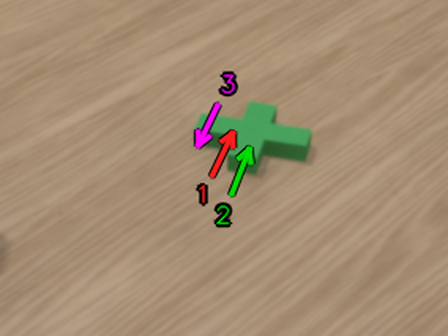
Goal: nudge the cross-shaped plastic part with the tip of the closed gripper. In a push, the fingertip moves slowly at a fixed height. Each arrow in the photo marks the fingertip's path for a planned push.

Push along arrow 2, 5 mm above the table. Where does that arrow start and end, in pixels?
From (231, 194) to (249, 148)

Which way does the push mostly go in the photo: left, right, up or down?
up

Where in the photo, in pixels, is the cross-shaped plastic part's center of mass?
(252, 137)

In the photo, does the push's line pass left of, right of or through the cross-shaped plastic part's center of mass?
Through it

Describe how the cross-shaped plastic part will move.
It slides along with almost no turn.
